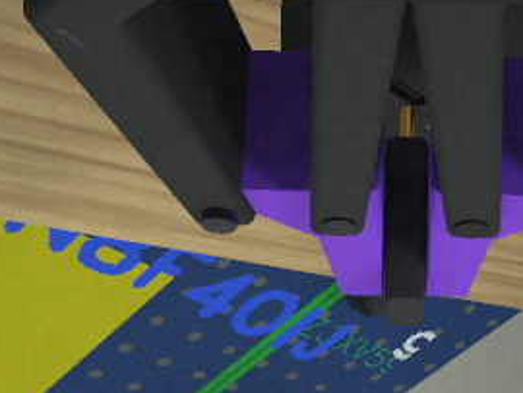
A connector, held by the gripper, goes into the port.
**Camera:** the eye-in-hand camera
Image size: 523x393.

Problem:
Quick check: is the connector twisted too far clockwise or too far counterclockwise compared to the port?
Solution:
clockwise

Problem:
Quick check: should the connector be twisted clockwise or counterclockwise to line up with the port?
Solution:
counterclockwise

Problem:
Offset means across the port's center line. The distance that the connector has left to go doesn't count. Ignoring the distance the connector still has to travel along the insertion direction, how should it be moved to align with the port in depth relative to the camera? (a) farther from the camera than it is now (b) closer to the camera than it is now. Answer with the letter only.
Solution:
a

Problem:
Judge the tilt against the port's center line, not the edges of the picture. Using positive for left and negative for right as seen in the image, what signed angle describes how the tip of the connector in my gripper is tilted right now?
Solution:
-2°

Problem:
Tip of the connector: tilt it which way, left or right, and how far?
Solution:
2° to the left

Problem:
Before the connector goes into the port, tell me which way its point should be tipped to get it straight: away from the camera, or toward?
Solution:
Away

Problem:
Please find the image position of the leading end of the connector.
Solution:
(407,119)

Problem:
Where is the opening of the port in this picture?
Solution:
(405,93)

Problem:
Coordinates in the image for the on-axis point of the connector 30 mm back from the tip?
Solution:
(404,295)

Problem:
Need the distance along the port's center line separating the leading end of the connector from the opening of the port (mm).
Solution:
9 mm

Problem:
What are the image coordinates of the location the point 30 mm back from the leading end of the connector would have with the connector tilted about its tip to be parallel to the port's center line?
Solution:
(411,292)

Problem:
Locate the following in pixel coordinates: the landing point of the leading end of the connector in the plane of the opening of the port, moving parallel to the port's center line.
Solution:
(405,73)

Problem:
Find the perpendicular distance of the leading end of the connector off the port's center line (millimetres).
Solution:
5 mm
